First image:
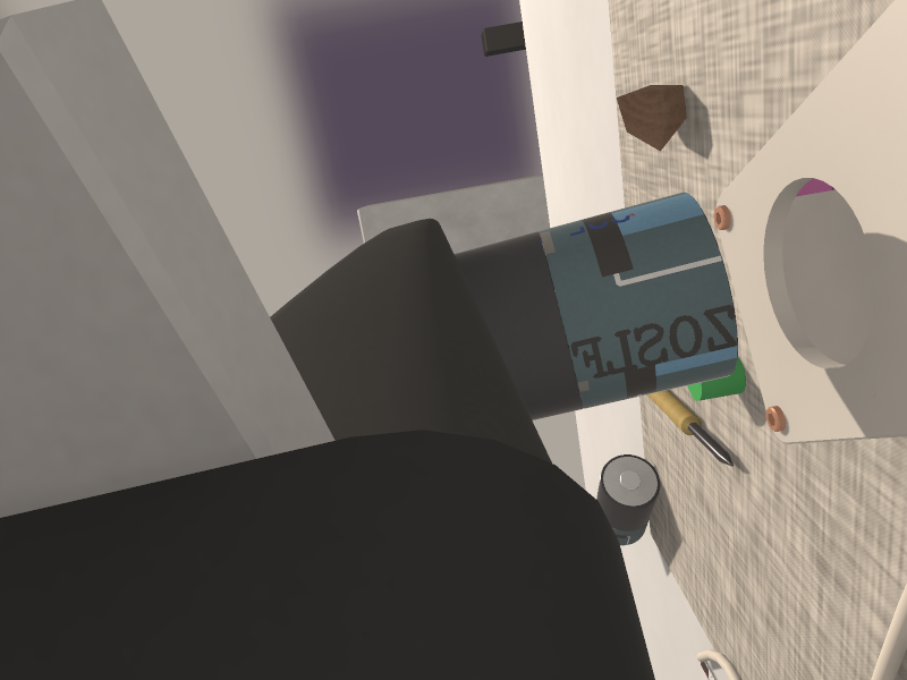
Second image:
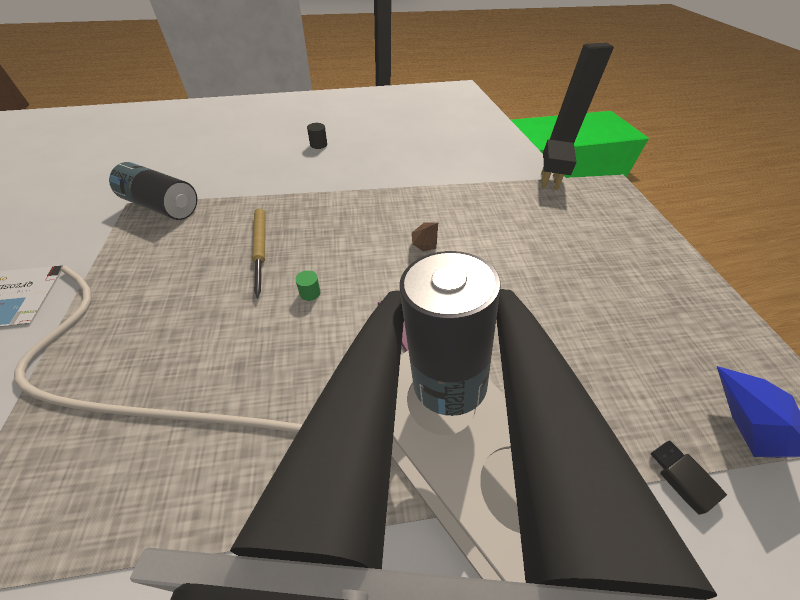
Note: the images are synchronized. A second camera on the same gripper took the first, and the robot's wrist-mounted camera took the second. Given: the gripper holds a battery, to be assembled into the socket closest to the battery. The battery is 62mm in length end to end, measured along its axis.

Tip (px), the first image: (705, 284)
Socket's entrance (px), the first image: (811, 274)
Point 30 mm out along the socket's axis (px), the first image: (643, 304)
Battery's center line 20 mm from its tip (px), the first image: (592, 312)
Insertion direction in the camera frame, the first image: [0.98, -0.17, -0.01]
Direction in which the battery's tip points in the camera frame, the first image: [0.96, -0.24, -0.16]
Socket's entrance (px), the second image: (441, 400)
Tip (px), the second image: (449, 381)
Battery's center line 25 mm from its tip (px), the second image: (449, 347)
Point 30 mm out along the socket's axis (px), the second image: (449, 370)
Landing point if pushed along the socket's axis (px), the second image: (444, 399)
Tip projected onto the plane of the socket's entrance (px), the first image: (811, 265)
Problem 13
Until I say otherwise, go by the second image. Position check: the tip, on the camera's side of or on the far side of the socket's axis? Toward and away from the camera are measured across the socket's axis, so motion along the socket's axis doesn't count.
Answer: Far side
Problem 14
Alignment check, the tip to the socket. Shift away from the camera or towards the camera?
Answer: Towards
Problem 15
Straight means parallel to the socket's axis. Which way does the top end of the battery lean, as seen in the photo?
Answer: Left
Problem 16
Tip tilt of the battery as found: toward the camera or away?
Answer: As found, the tip is tilted 3.0° toward the camera.
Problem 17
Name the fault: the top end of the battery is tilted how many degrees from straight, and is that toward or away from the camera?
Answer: 3.0 degrees away from the camera
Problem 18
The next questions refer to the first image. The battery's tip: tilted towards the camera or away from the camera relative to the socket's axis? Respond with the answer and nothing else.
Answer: Towards
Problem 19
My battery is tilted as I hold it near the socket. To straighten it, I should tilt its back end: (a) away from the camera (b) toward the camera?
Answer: b
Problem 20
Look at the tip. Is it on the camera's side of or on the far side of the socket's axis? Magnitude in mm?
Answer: 0 mm
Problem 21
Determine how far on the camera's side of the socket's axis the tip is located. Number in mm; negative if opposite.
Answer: 0
